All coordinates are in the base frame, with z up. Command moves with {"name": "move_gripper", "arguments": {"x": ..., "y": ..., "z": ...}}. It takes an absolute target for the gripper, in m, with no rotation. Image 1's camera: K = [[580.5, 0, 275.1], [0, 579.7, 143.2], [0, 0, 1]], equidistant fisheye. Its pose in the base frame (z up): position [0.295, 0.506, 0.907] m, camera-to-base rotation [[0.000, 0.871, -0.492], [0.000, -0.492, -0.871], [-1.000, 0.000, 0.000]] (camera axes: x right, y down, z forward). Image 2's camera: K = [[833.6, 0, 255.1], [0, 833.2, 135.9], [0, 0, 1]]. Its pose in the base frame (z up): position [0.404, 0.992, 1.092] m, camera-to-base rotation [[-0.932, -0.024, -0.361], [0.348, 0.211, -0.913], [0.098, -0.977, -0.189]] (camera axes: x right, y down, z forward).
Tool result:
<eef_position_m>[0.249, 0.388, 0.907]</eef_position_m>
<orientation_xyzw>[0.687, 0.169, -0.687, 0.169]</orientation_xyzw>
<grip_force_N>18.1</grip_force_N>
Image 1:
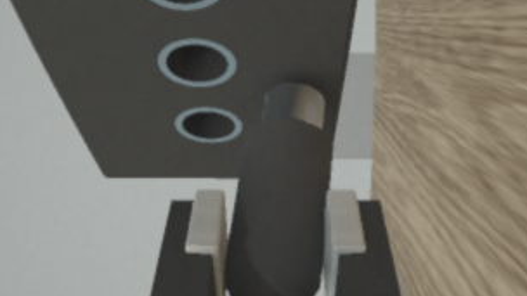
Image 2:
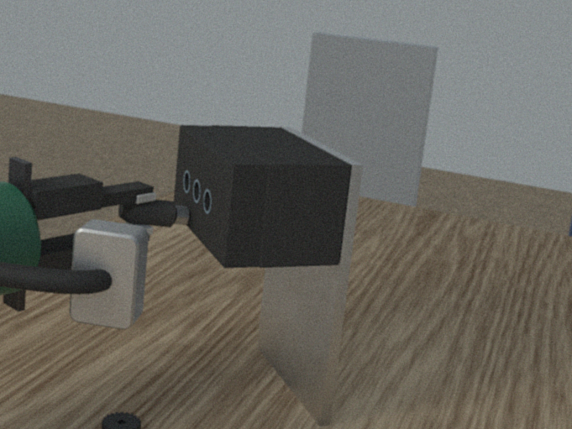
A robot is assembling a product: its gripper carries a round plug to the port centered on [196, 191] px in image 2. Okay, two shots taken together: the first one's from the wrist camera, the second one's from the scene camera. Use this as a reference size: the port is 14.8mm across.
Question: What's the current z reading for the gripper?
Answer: 0.907 m
